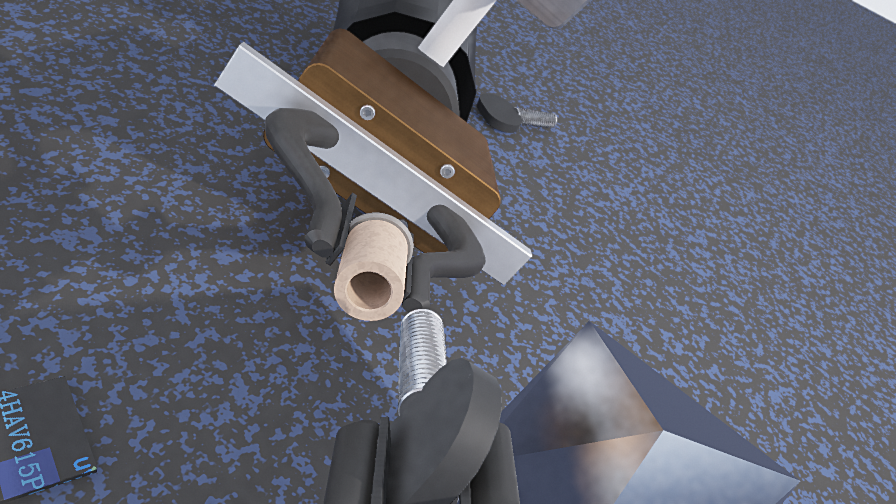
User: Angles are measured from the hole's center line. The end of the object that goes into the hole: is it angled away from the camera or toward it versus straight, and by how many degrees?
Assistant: Away from the camera, 5°
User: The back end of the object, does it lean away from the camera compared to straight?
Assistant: No
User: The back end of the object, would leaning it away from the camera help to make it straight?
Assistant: Yes
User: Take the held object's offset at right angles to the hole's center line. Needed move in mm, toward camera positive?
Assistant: 1 mm
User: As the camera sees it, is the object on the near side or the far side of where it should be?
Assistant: the far side
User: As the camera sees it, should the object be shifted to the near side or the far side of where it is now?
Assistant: the near side
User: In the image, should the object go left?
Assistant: Yes
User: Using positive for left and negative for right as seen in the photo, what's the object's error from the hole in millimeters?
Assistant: -13 mm
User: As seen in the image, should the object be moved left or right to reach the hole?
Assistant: Left
